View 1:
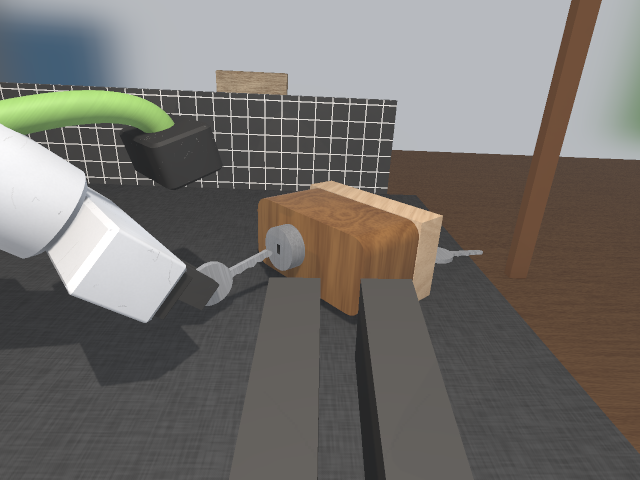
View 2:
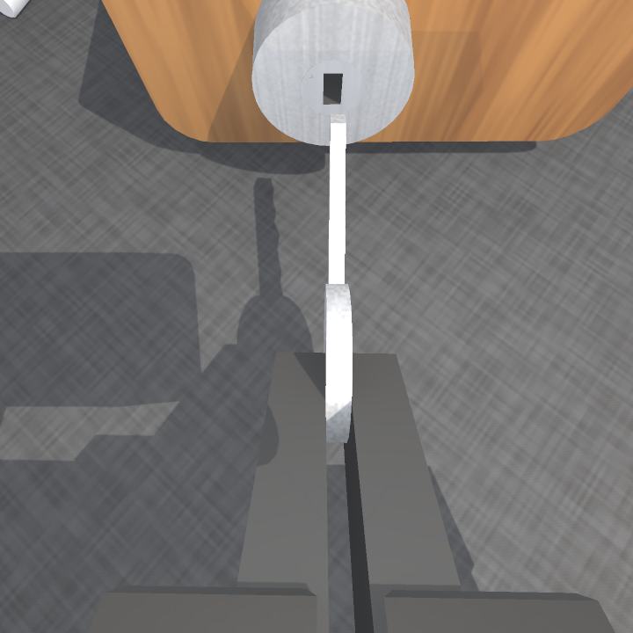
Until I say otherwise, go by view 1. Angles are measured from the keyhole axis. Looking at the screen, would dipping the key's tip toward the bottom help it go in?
Yes

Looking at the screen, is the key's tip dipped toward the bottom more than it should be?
No

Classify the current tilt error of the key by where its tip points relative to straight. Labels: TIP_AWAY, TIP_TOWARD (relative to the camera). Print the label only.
TIP_TOWARD

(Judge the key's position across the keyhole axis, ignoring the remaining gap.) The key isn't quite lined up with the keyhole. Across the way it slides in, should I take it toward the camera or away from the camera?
away

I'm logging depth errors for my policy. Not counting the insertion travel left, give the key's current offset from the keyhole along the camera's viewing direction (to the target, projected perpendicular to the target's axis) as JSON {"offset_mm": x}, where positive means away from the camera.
{"offset_mm": -1}

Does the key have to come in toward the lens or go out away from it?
out
